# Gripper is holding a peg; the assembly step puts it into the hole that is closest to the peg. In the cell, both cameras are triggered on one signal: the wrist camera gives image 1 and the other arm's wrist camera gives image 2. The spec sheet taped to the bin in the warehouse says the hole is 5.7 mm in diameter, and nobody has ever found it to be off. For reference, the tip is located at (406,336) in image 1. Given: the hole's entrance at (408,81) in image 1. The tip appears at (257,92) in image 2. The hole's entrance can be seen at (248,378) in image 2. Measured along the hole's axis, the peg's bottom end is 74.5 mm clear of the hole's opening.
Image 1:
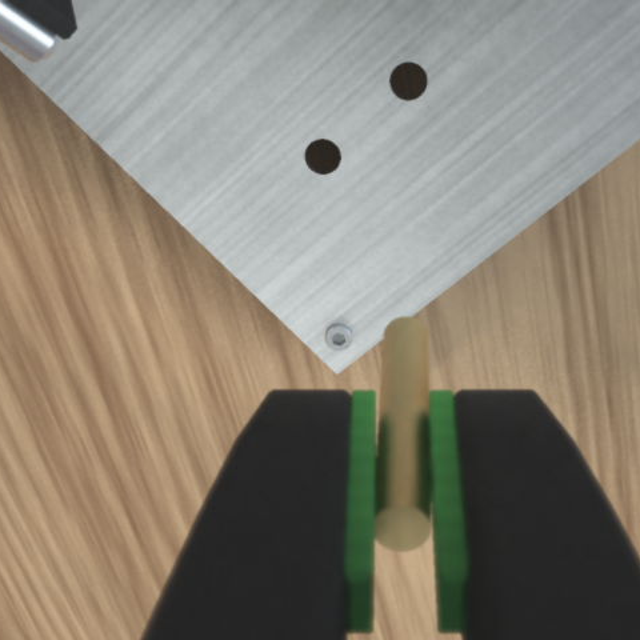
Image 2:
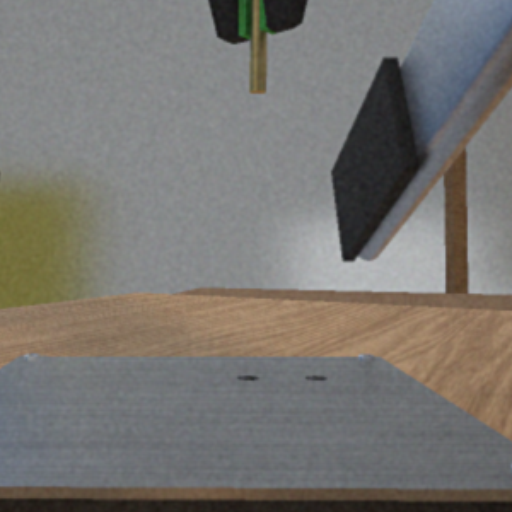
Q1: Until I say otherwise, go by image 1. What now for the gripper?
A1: Shift the peg 1.5 mm right and 3.0 mm closer to the camera. Then slide it straight in.
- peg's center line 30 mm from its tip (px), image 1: (401,522)
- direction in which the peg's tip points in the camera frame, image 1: [0.02, -0.58, 0.81]
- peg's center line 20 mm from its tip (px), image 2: (259,16)
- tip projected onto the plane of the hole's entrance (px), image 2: (259,376)
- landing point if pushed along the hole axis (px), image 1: (399,101)
